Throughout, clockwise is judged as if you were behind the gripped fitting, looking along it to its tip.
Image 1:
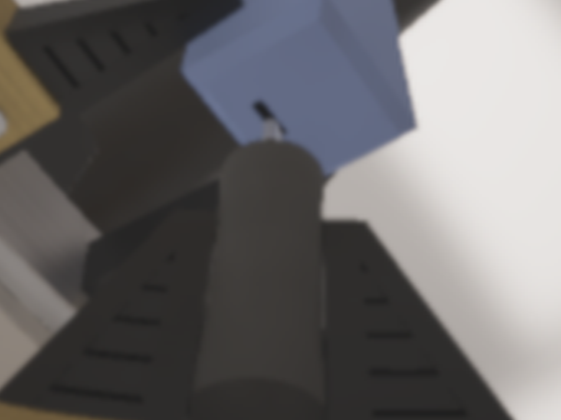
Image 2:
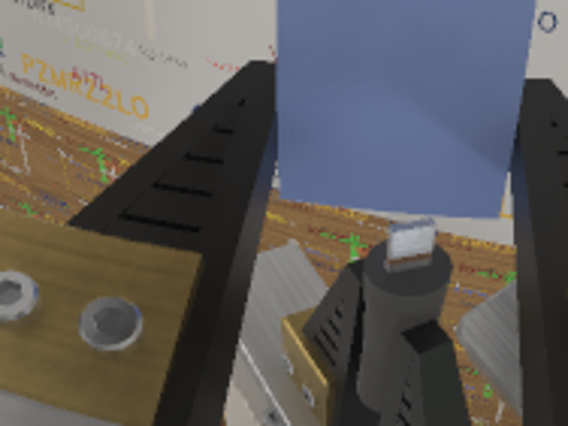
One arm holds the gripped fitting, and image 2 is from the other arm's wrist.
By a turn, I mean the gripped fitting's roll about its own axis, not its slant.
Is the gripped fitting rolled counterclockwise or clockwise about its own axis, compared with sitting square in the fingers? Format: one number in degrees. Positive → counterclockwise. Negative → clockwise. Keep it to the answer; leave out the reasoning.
14
